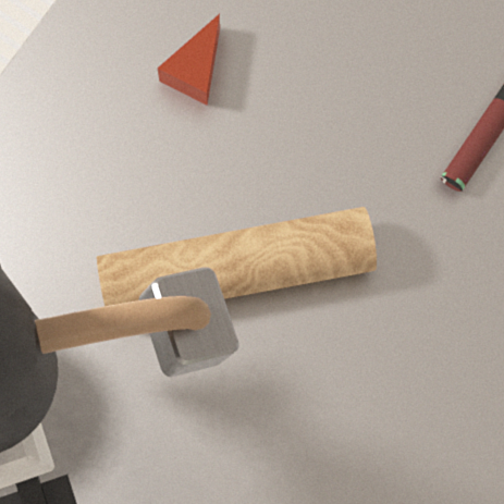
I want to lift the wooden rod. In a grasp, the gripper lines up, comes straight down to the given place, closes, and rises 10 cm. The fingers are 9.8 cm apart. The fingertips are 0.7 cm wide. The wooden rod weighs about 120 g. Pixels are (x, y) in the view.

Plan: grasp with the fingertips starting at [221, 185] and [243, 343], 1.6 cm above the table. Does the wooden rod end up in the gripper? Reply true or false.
true
